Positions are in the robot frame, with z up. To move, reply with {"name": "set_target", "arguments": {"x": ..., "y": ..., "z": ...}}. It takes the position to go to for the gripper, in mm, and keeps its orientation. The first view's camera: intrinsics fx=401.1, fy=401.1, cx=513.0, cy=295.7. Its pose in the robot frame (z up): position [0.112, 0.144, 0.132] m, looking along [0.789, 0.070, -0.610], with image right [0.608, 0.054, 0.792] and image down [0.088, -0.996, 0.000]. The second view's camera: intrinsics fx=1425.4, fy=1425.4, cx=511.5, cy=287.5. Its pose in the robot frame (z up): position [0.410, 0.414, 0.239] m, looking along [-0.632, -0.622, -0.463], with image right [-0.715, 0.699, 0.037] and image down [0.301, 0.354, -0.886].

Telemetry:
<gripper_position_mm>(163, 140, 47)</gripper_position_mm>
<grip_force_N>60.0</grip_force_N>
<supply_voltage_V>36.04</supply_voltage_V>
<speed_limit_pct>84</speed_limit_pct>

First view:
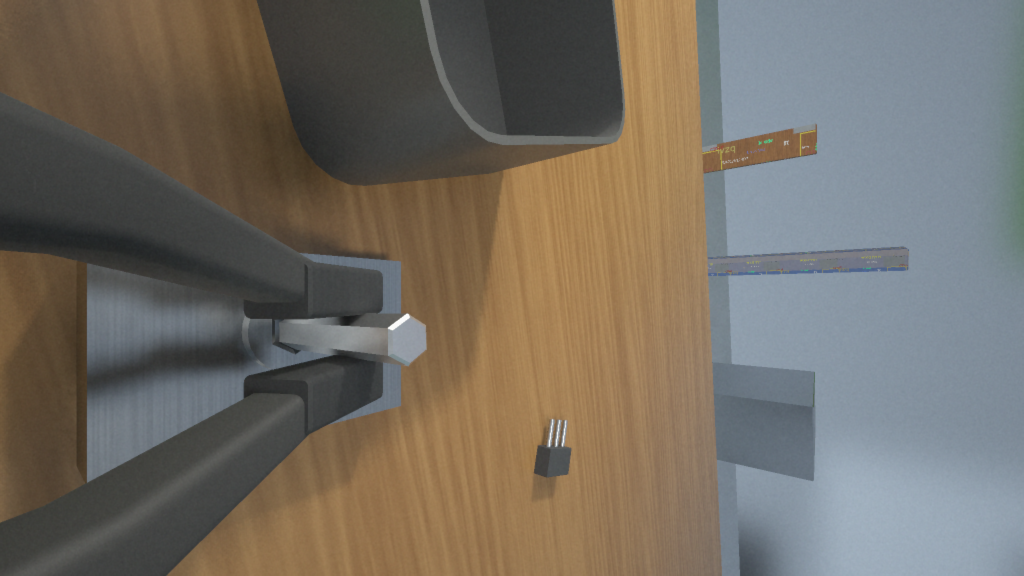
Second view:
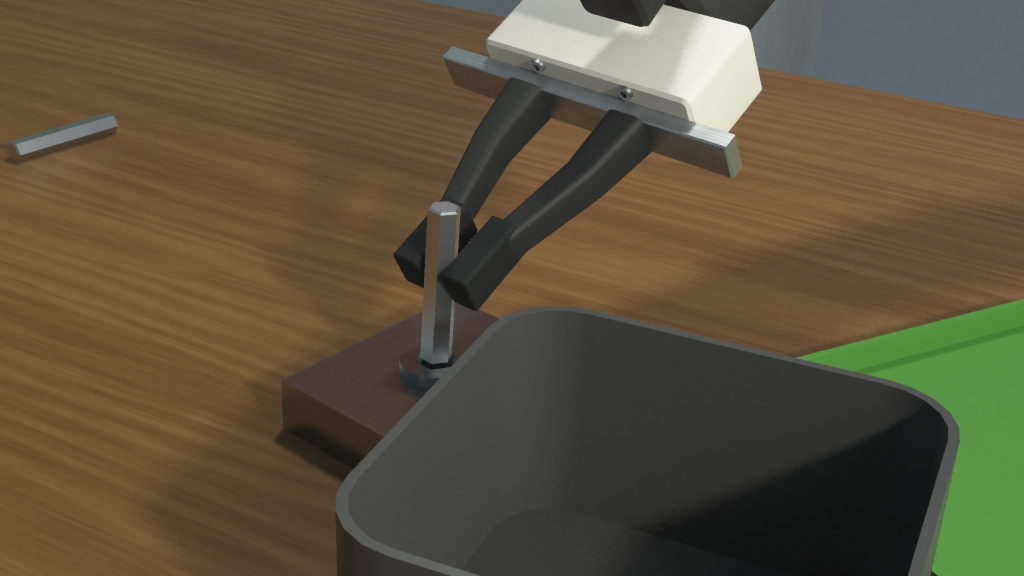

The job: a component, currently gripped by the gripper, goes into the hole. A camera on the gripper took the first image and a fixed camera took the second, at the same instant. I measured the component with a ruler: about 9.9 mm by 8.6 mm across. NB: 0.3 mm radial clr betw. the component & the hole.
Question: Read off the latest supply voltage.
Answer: 36.04 V
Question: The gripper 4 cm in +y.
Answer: {"name": "set_target", "arguments": {"x": 163, "y": 180, "z": 47}}
